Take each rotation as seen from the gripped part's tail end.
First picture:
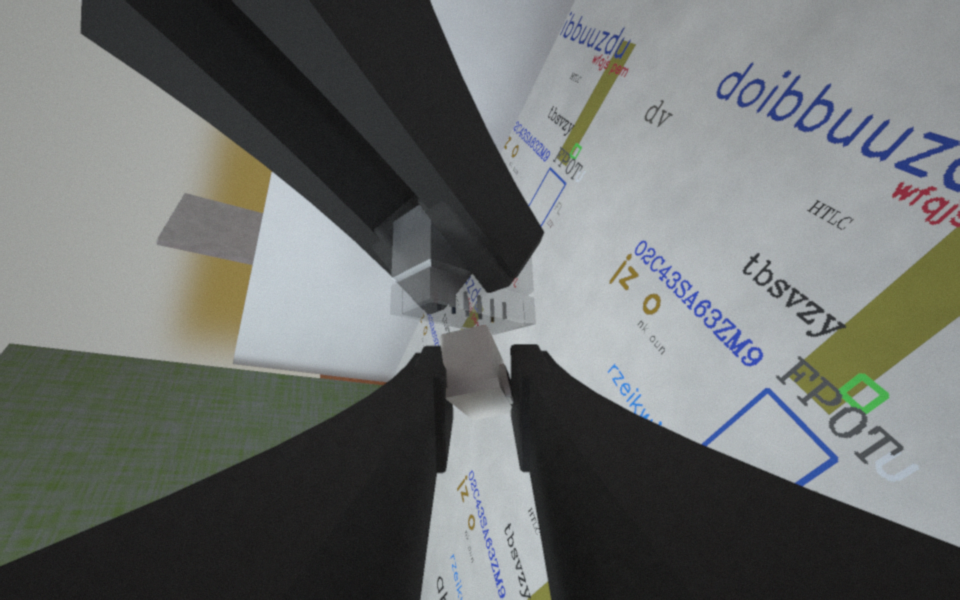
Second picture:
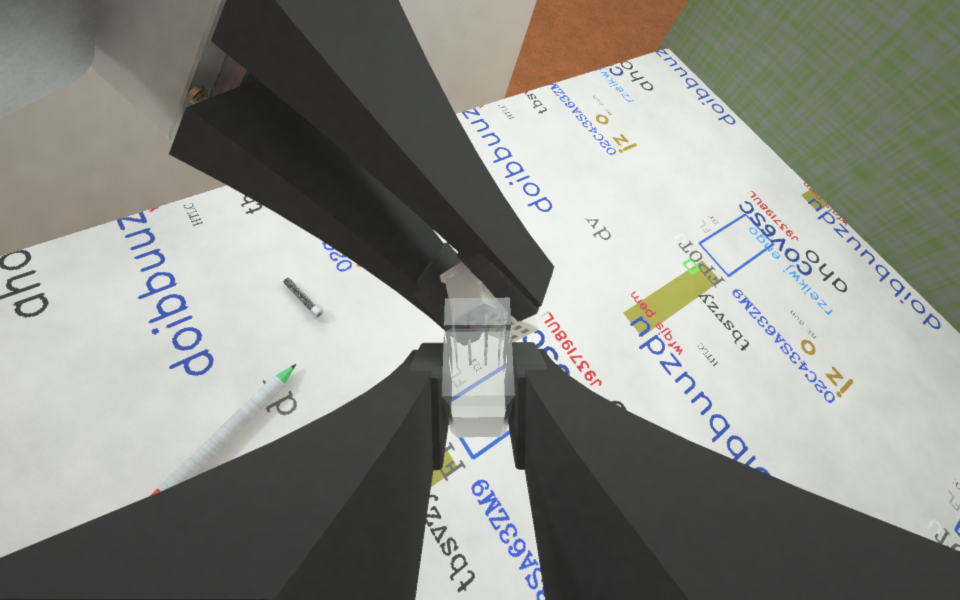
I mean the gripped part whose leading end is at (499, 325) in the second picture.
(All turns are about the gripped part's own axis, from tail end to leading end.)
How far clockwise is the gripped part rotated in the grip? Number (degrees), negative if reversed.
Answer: -10
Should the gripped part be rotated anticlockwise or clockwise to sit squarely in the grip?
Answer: Clockwise
